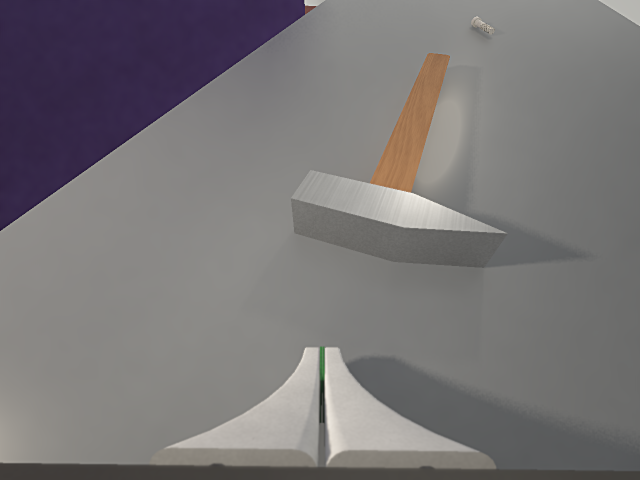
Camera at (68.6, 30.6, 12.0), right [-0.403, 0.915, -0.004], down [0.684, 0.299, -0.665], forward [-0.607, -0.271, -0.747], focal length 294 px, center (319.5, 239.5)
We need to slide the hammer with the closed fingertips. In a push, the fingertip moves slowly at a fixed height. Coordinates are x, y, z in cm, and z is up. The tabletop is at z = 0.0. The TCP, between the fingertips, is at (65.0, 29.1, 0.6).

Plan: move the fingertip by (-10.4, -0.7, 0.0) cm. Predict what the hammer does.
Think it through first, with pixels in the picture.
The push goes from (322, 364) to (380, 197).
In the picture, it goes mostly up.
The center of mass is at (381, 198). Projected to the push's height, it's at (380, 206).
The push's line passes through the center of mass.
Pushing up, through the center of mass, slides it with almost no turn.
Answer: It slides along with almost no turn.

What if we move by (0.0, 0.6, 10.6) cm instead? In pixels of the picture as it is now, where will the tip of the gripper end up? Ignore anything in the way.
(380, 31)
